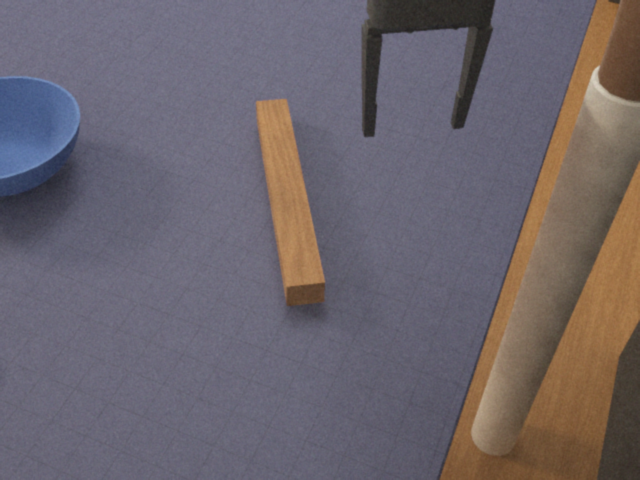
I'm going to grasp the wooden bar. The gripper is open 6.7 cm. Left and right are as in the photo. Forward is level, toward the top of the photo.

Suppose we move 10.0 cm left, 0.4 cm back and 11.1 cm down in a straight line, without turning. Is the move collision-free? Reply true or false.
true
